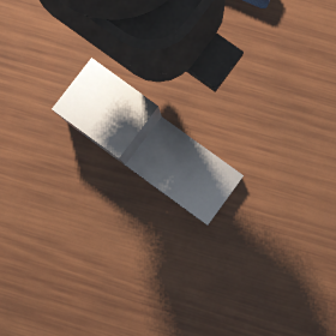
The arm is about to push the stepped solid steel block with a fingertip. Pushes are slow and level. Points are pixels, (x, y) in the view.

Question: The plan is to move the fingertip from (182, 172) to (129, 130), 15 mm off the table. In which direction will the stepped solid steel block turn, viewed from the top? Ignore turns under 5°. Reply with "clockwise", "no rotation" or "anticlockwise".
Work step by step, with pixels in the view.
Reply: In the view, it goes mostly left.
The center of mass is at (130, 130).
The push's line passes through the center of mass.
Pushing left, through the center of mass, slides it with almost no turn.
Answer: no rotation
